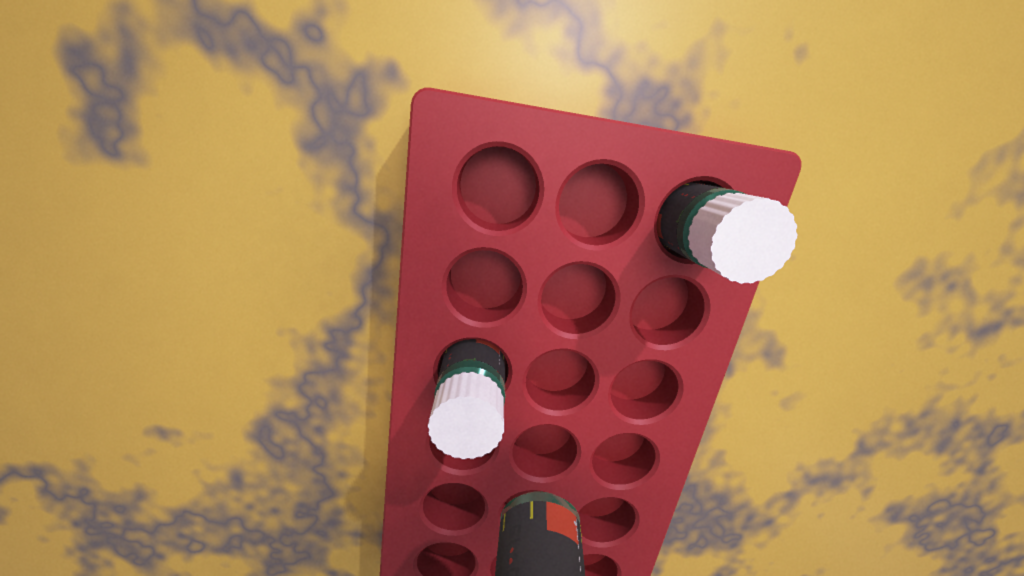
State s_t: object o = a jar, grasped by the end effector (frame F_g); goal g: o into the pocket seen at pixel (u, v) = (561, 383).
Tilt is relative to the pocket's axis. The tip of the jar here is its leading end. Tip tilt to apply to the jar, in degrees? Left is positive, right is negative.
+6°

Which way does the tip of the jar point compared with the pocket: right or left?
Right

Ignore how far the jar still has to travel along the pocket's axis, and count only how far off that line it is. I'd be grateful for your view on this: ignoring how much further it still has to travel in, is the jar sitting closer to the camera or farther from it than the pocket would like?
farther

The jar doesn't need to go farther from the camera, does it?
No, it doesn't.

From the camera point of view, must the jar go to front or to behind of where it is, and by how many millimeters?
To front, 17 mm

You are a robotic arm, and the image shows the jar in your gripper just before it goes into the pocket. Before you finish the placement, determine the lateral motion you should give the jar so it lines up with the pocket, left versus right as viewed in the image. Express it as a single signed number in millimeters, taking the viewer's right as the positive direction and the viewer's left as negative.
+13 mm

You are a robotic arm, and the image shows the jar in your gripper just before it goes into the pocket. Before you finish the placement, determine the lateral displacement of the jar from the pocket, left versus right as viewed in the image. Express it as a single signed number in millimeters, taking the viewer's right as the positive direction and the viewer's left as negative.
-13 mm

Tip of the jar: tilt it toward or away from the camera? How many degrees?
Away, 4°

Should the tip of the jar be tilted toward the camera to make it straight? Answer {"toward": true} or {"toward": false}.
{"toward": false}

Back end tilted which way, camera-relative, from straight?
Away from the camera.
